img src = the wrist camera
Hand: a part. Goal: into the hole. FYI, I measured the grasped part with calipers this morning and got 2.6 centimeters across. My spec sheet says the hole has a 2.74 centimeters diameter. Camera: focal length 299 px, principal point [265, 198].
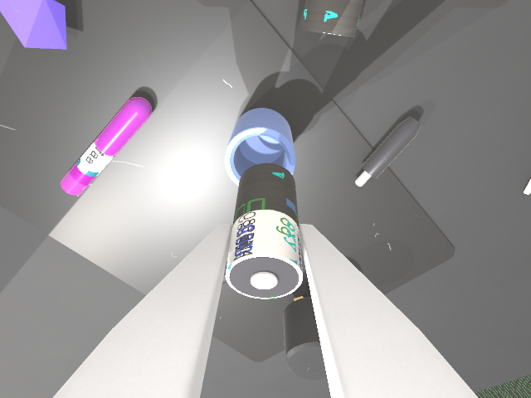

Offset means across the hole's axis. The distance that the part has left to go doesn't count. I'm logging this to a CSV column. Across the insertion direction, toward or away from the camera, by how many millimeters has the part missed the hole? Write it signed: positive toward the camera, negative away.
-3.3
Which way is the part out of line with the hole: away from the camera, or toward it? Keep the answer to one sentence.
It is out of line away from the camera.
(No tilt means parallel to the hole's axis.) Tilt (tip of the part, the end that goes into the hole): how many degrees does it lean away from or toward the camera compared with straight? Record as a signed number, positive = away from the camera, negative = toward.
-10.7°
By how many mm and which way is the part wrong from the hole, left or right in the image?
4.0 mm right
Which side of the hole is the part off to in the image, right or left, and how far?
Right, 4.0 mm
